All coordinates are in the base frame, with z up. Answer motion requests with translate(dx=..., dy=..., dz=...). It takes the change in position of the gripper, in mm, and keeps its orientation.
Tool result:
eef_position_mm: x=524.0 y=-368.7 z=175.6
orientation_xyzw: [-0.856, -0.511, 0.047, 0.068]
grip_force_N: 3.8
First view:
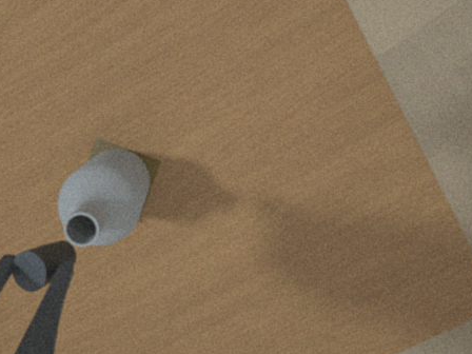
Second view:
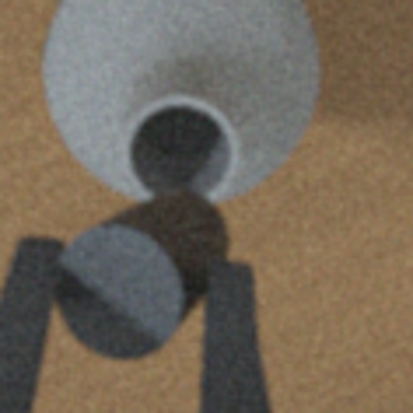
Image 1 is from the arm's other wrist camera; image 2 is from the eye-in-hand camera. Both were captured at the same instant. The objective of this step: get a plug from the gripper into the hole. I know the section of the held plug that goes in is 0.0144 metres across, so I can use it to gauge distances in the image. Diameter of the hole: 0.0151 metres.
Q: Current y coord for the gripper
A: -368.7
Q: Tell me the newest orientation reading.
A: [-0.856, -0.511, 0.047, 0.068]
